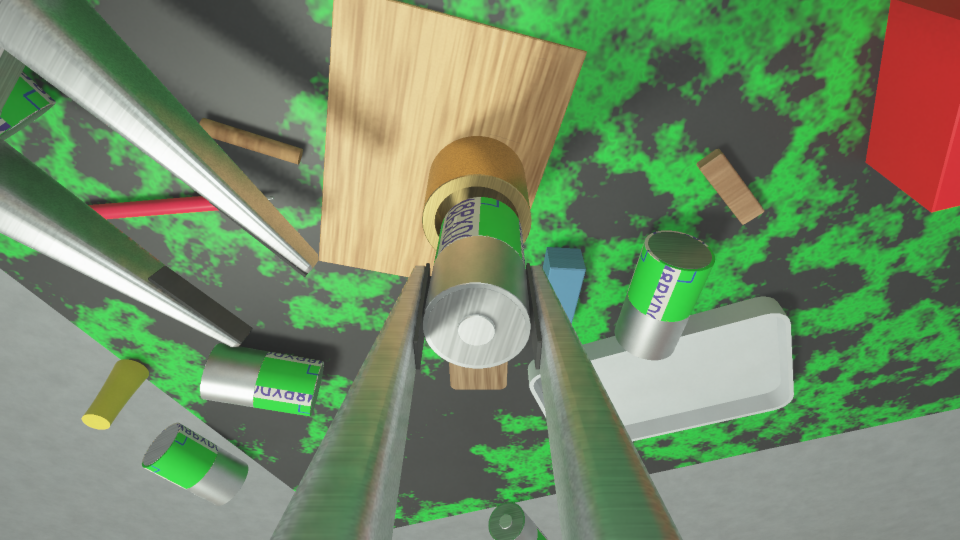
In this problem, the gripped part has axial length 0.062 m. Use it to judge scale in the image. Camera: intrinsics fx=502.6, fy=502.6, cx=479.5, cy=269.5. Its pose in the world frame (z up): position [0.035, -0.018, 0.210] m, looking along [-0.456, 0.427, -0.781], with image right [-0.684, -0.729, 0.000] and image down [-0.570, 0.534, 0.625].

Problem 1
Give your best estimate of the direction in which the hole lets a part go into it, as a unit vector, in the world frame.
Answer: [0.00, 0.00, -1.00]

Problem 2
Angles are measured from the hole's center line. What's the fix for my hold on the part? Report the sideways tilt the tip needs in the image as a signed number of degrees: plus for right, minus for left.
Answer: -2°

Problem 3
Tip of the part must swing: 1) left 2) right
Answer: 1

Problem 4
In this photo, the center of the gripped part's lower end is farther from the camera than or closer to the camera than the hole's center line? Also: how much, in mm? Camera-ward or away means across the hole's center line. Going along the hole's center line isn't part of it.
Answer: Farther, 2.5 mm

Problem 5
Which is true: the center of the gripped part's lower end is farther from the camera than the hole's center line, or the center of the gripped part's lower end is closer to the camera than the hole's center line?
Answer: Farther

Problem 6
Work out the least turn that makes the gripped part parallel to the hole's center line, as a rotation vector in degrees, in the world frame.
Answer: [-3, -6, 0]

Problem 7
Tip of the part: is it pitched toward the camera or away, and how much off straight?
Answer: Away, 7°

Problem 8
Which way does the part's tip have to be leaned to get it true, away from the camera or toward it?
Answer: Toward

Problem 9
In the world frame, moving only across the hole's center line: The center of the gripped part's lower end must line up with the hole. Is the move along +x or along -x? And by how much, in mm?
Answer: +x, 3.1 mm
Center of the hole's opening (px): [476, 223]
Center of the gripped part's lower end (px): [481, 234]
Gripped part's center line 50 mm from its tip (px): [477, 307]
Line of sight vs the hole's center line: 33 deg
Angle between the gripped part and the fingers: 2 deg
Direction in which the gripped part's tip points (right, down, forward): [0.03, -0.53, 0.85]
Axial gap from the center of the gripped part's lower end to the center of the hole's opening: 4.0 mm
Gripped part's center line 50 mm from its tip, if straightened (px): [481, 321]
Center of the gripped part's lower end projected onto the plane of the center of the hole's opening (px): [481, 228]
